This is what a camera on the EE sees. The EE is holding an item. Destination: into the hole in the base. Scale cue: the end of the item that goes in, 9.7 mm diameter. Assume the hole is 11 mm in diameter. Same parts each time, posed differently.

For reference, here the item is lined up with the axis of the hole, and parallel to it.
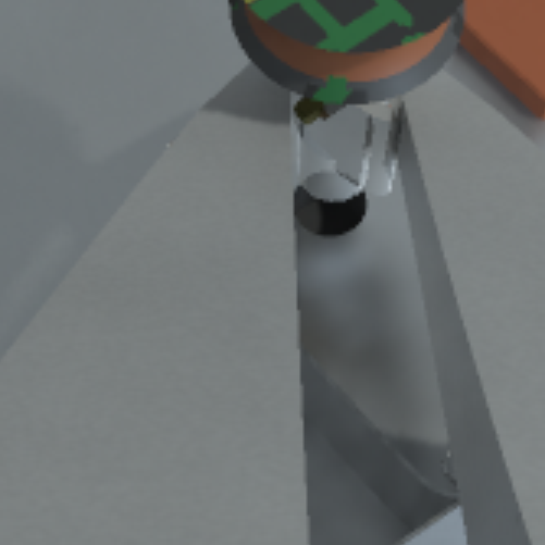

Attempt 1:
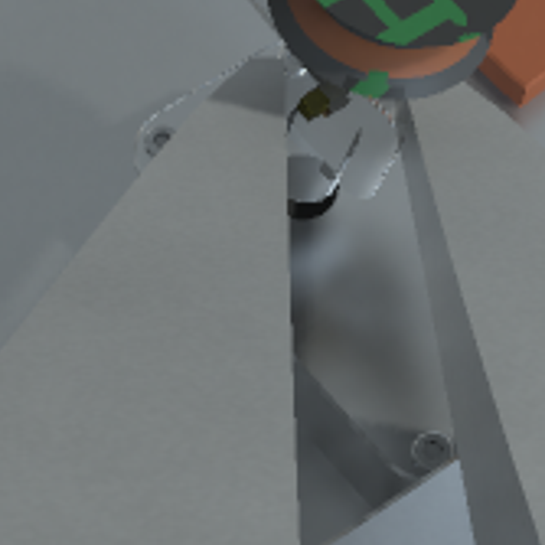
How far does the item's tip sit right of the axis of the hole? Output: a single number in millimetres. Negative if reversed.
+0.2
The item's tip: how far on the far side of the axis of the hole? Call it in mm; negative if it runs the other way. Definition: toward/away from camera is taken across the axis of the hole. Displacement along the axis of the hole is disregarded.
-2.2

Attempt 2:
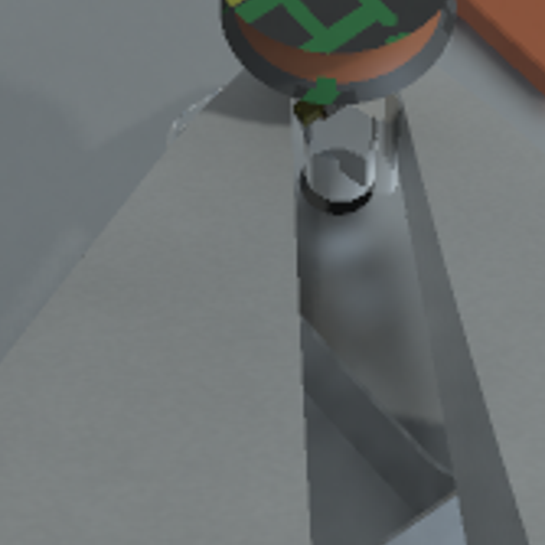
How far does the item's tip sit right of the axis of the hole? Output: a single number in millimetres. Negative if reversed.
+0.3
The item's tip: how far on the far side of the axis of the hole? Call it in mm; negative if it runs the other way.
-1.4

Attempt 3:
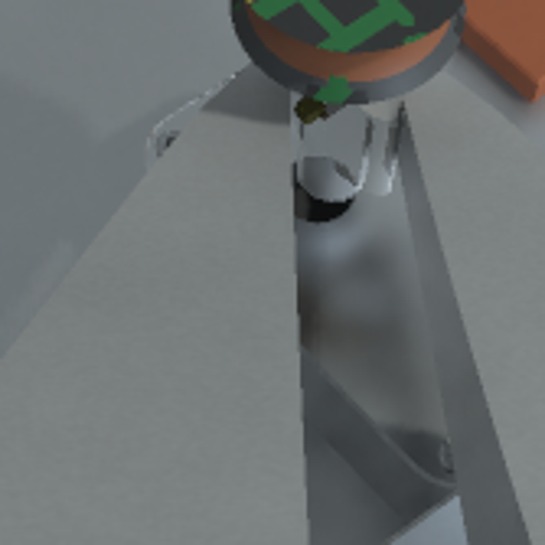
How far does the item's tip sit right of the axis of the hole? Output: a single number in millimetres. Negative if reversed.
+1.8
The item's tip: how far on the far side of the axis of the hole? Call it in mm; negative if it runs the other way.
+0.2

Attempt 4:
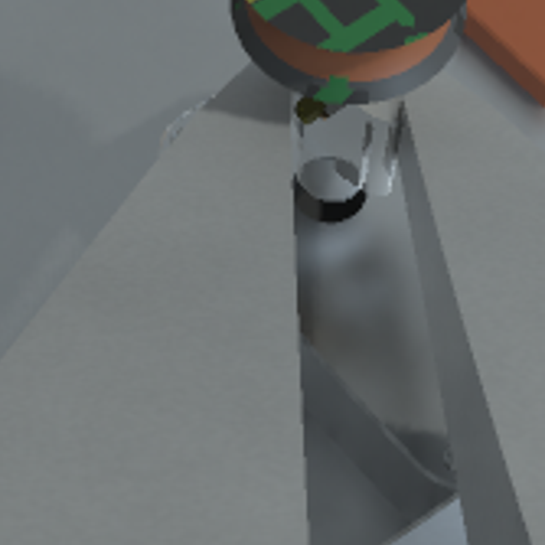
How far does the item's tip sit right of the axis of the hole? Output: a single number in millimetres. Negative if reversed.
+0.1
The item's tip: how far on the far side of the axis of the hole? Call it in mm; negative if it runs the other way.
-0.3

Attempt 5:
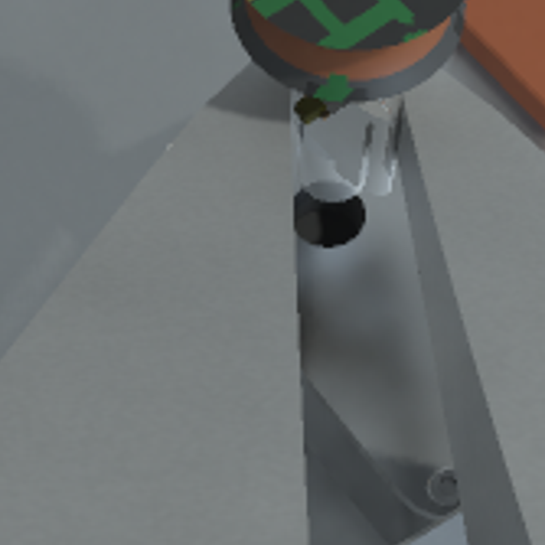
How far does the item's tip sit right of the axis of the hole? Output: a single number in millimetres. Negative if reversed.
+0.1
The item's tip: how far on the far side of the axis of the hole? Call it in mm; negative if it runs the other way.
+2.9

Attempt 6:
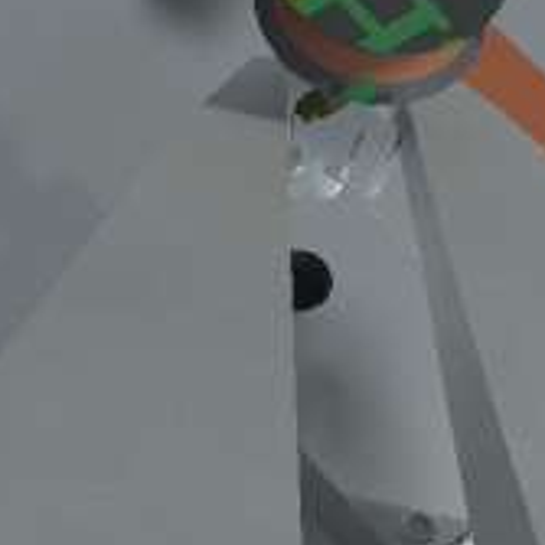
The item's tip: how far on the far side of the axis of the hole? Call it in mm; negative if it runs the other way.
+5.1

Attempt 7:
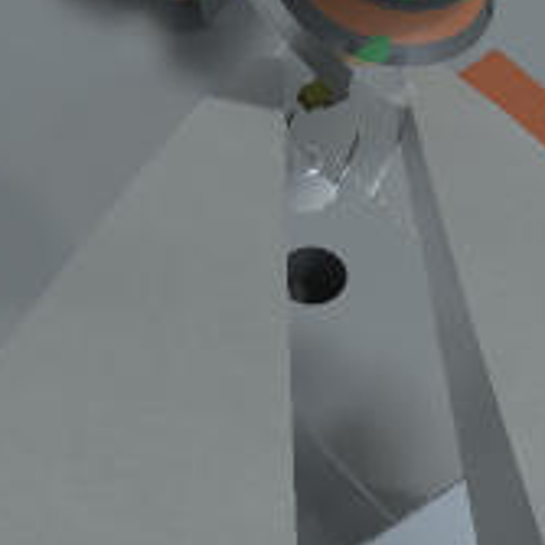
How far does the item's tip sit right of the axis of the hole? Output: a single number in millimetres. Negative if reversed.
-2.1
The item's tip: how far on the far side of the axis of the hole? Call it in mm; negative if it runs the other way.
-1.7
